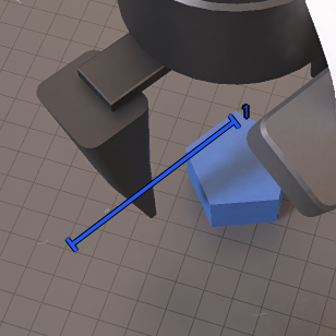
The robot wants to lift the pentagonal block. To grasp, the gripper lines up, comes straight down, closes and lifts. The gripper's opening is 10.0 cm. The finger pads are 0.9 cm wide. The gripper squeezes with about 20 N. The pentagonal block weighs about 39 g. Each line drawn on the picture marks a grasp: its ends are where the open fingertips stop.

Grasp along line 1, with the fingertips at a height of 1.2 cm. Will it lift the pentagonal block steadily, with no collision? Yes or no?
No
